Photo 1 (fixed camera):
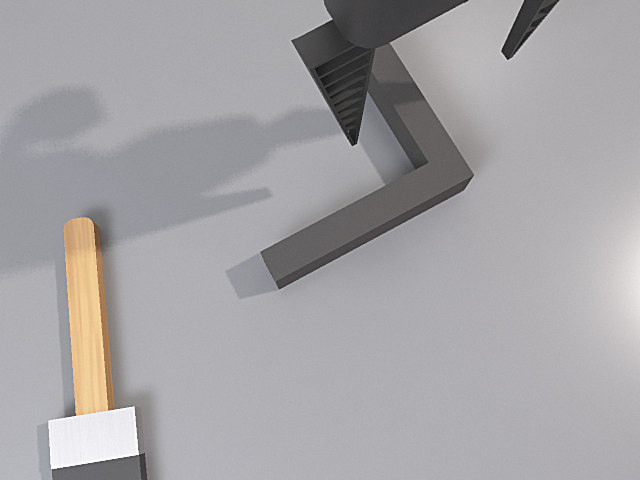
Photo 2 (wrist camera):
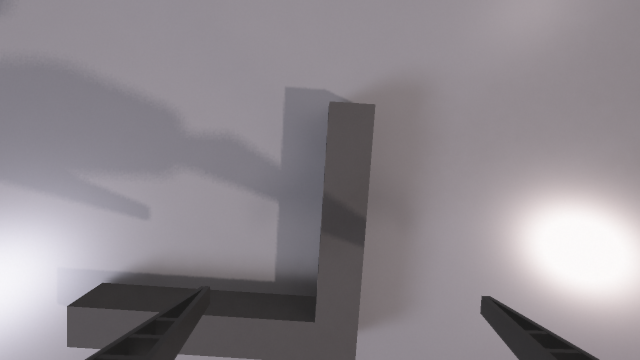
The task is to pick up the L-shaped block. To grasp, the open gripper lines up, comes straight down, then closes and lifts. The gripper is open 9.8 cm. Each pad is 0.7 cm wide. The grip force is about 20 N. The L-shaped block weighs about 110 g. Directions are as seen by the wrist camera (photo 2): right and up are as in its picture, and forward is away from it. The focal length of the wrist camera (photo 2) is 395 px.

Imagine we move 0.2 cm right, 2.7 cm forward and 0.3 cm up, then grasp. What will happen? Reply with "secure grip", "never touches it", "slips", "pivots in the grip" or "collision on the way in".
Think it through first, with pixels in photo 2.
Open fingertips: (232, 270) and (459, 277)
Their height above the table: 3.3 cm
Way in: clear.
Between the pads: nothing. They close 0.4 cm short of it.
Answer: never touches it

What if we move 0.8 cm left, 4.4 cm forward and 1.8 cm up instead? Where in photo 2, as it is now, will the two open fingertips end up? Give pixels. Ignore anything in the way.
(218, 230) and (425, 237)

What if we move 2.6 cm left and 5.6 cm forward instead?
(189, 262) and (384, 269)

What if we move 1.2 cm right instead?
(242, 296) and (513, 305)
